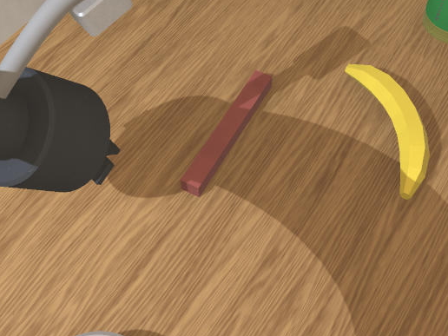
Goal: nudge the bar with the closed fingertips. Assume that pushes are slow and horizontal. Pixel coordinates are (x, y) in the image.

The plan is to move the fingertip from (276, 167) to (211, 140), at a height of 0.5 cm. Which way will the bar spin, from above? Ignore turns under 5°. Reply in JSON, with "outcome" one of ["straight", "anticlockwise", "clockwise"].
{"outcome": "clockwise"}
